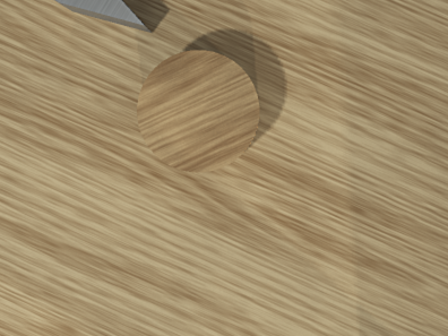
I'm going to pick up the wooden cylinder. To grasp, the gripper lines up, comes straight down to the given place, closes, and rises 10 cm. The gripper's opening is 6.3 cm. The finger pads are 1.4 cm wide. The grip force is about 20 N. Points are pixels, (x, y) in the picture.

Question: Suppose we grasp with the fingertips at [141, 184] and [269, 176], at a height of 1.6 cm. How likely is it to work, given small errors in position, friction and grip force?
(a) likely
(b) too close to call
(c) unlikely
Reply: c
